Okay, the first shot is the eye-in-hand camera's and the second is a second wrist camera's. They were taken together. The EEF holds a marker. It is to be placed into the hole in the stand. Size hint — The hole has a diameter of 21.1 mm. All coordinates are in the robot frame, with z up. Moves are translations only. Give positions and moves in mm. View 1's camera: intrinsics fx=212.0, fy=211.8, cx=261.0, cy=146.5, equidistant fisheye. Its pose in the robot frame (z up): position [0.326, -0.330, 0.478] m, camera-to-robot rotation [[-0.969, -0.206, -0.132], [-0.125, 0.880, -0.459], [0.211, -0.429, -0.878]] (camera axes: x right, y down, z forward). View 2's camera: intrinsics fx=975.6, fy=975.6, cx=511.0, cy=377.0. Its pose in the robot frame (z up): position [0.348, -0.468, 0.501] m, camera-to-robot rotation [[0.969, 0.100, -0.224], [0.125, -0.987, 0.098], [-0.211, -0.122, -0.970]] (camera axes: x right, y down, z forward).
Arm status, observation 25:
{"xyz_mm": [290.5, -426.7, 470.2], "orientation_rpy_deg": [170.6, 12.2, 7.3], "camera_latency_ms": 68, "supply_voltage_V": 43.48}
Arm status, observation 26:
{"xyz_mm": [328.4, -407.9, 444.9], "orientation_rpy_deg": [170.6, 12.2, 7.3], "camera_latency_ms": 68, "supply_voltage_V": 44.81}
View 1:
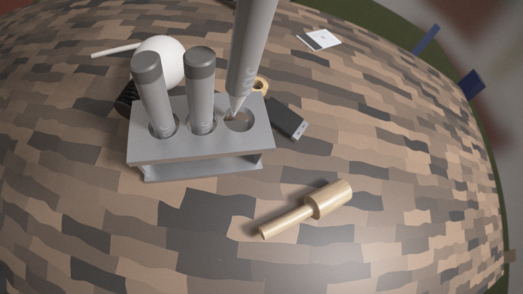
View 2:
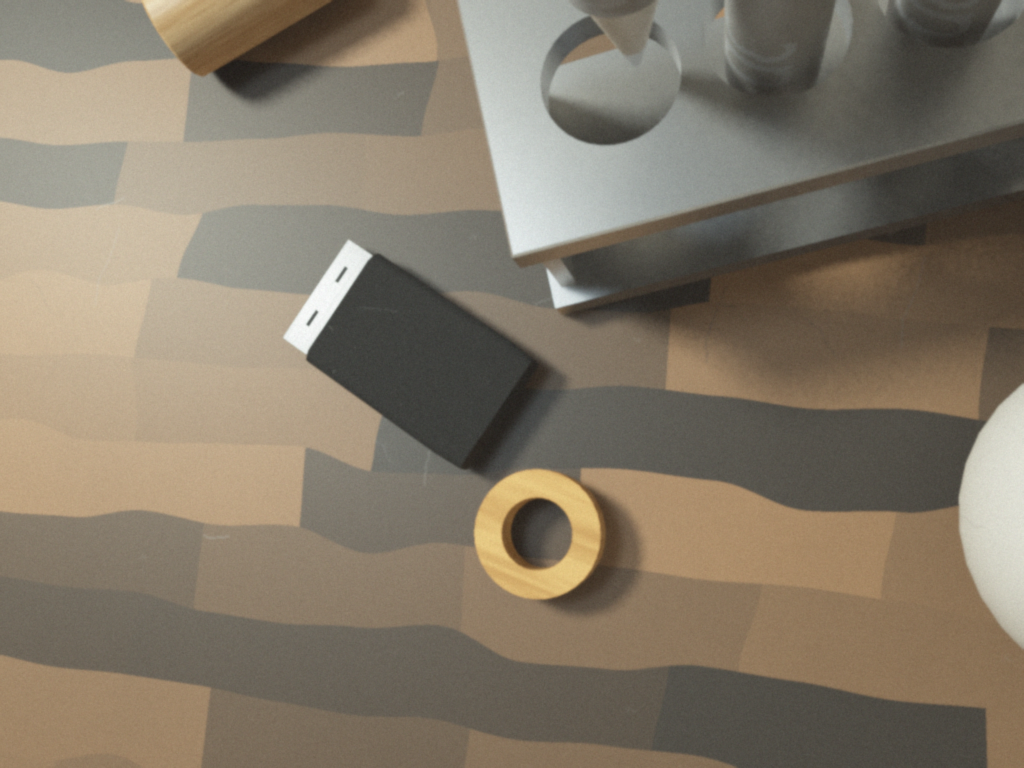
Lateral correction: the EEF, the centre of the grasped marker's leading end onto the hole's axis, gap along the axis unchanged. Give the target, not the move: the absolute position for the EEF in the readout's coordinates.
[324.3, -409.0, 444.9]
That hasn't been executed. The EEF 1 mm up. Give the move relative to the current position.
[0.0, 0.0, 1.0]
